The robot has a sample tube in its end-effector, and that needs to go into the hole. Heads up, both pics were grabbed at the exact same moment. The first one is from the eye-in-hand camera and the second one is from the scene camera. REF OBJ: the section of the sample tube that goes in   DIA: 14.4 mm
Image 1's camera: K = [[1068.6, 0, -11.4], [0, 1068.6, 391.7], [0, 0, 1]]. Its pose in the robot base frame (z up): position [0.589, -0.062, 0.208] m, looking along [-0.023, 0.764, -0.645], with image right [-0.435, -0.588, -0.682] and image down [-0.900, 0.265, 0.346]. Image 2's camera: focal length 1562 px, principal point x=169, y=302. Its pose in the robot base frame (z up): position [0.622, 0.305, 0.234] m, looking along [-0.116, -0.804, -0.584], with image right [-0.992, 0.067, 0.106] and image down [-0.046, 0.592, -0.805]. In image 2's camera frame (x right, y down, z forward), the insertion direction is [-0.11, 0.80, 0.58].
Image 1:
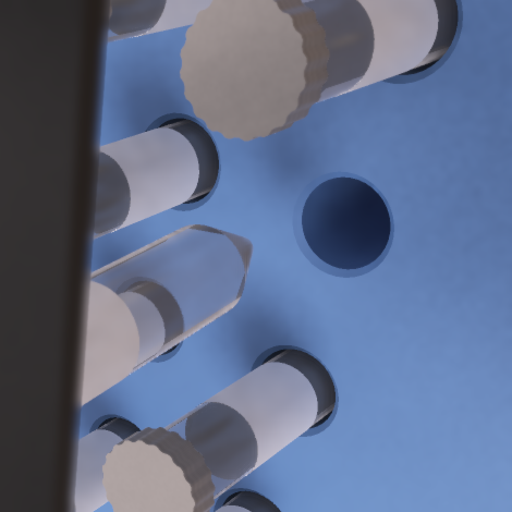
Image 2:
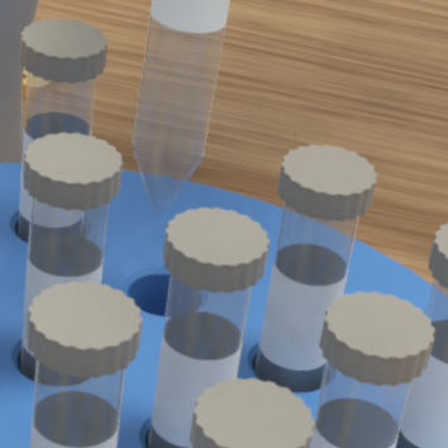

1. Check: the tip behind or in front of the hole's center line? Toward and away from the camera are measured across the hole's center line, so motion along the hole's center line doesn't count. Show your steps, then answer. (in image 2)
Image 2: tip at x=159, y=205, hole at x=165, y=291
Image 1: tip at x=242, y=247, hole at x=341, y=225
Let g be the gap along the axis, d the offset away from image 2's camera, and s the offset to the right in image 2
s ≈ -3.5 mm
In image 2 it looks 17.2 mm out along the axis: 0.82 g + 0.58 d = 17.2
In image 1 it looks 14.5 mm out along the axis: 0.5 g - 0.85 d + 0.16 s = 14.5
Solving: g = 23.7 mm, d = -3.8 mm
So: in front

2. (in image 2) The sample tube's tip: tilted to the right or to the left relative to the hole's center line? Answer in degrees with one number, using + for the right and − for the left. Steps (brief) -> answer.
Tip at x=159, y=205
30 mm back along its center line: x=179, y=71
If it were straight, that would be at x=175, y=74
The difference has a component of 4.3 px to the right
At about 5.18 px/mm, that's 4.3 / 5.18 = 0.8 mm
Its back end leans asin(0.8 / 30) = 2° that way, so its tip points to the left
So: -2

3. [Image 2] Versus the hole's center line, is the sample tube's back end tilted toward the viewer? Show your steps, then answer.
If it were straight, the sample tube would be seen about 58° from end-on
It's seen about 61° from end-on
Its back end leans 61 - 58 = 3° away from the viewer, so its tip points toward the viewer
So: no
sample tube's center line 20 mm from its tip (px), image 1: x=177, y=285
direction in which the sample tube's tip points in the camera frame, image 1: [0.64, -0.36, 0.68]
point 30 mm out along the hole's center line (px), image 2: x=180, y=172
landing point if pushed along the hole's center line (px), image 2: x=147, y=299
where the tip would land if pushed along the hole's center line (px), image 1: x=315, y=212

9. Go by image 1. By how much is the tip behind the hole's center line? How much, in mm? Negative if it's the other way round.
3.2
